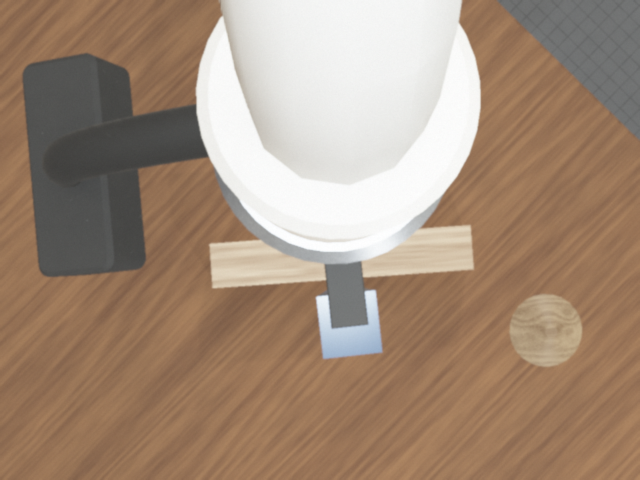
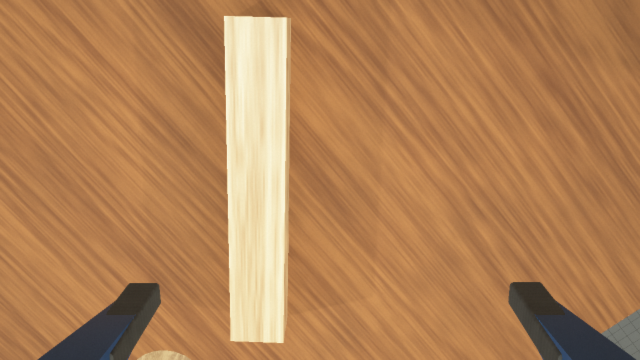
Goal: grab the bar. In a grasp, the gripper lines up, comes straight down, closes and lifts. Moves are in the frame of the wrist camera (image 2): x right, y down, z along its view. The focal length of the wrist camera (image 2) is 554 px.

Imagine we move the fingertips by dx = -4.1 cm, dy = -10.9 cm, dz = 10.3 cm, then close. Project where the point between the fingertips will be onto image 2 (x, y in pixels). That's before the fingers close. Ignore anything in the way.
[240, 15]

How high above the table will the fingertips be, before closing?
1.2 cm

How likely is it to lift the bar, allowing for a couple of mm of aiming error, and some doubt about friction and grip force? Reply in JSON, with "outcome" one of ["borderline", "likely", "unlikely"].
{"outcome": "likely"}

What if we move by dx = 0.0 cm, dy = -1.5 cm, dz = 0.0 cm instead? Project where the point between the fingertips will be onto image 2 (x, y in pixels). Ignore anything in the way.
[333, 238]

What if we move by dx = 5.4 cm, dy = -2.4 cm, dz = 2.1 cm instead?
[499, 204]
